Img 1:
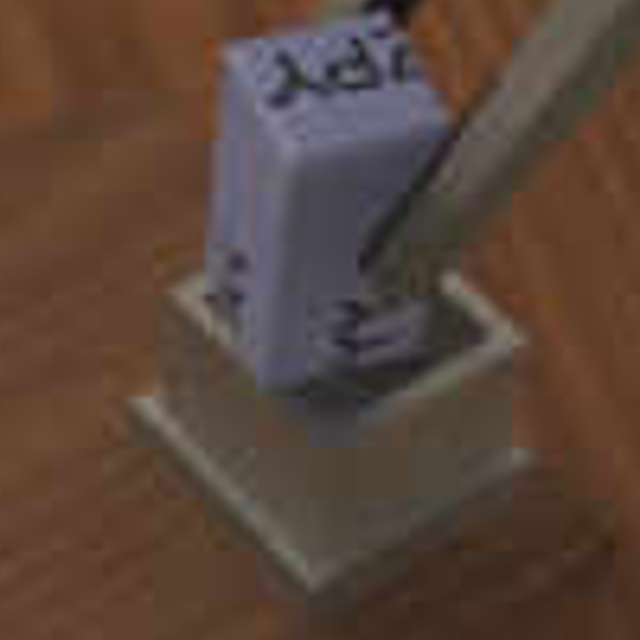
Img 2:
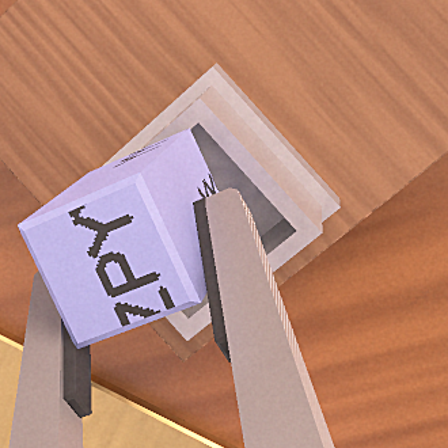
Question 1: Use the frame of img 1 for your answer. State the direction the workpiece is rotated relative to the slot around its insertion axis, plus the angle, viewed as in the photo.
clockwise, 17°
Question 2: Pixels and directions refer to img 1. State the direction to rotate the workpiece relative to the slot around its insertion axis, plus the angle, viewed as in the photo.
counterclockwise, 17°
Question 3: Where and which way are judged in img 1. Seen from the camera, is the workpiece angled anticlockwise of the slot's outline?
No
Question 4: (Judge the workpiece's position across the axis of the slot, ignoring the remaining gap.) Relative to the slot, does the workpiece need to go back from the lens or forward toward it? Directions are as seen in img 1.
Back from the lens, 3.9 mm.
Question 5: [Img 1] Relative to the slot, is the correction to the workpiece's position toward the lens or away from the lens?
Away from the lens
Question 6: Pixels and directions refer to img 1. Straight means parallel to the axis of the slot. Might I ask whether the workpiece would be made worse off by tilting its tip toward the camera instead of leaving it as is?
No
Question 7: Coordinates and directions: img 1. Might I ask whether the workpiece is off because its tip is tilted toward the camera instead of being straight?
No
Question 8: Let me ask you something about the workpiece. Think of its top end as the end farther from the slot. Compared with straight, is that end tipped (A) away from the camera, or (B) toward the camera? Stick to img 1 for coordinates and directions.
B
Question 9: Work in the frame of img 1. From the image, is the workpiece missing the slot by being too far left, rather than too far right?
Yes
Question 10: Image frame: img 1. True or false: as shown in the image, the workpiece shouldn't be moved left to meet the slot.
True
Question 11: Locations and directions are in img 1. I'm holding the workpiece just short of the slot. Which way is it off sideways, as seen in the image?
Left.
